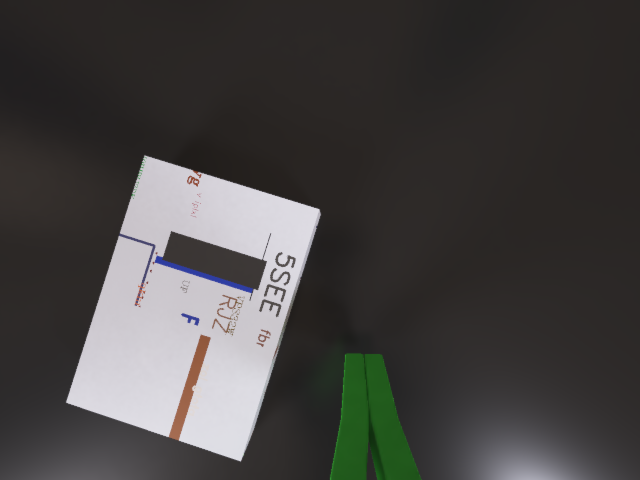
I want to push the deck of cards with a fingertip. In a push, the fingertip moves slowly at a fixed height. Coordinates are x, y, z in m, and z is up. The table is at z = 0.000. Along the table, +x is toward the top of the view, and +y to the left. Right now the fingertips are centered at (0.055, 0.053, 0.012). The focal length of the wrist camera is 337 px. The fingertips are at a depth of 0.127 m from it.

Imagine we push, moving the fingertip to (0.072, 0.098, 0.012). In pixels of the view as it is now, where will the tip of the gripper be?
(244, 318)

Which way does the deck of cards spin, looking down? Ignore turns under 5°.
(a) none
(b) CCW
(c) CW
a
